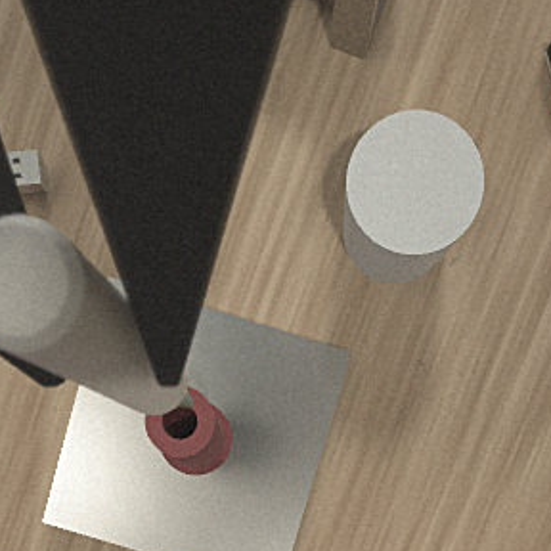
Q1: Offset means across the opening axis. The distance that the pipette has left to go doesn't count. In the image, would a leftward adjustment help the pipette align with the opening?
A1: Yes

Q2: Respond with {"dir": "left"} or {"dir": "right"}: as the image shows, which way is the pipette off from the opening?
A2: {"dir": "right"}

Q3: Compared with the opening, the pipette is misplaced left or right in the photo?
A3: Right

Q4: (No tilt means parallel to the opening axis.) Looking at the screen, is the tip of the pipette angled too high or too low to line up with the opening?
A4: Too high

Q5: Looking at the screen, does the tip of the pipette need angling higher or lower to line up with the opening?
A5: Lower

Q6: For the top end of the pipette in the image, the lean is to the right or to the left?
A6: left

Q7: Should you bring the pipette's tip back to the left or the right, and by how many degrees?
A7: The left, 3.9°
